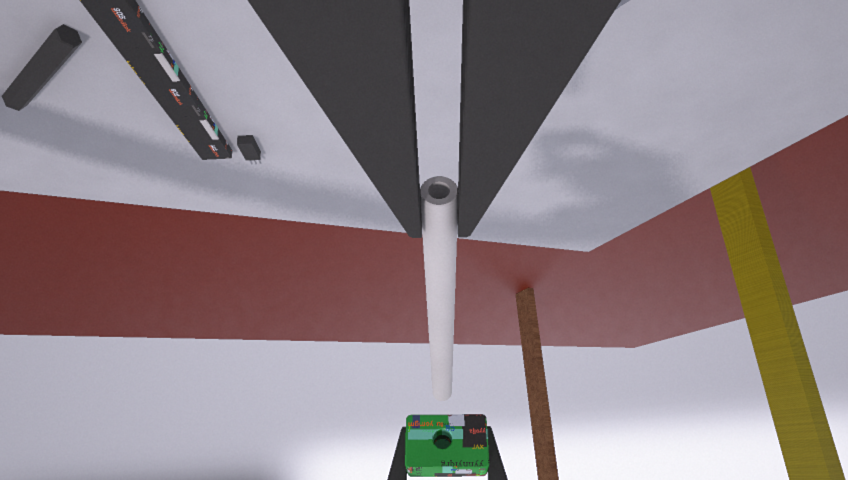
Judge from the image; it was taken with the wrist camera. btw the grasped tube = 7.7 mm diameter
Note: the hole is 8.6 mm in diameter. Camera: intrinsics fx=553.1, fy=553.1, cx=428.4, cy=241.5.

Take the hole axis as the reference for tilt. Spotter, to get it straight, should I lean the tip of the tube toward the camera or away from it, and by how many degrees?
Toward the camera, 2°

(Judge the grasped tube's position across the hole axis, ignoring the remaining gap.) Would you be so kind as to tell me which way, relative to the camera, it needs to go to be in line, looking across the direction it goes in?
Toward the camera

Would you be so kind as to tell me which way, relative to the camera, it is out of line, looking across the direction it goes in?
Away from the camera
